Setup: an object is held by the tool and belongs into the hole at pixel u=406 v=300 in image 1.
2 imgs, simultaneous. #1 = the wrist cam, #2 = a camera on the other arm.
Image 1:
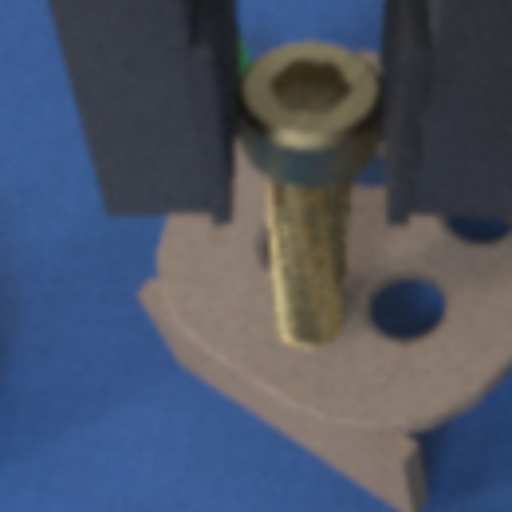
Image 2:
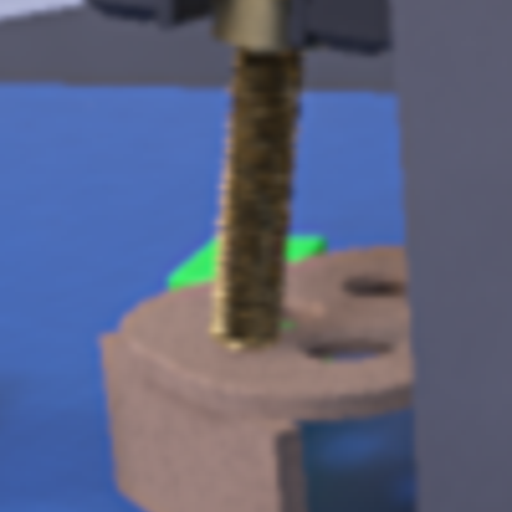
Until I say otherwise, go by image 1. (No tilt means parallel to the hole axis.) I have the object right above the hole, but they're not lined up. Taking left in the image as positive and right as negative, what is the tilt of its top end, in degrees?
-9°
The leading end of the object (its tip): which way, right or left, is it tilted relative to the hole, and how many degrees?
Left, 9°
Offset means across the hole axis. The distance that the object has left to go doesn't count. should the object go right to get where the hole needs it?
yes
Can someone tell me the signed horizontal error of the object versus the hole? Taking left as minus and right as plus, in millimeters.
-11.4 mm
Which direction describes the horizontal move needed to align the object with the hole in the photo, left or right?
Right
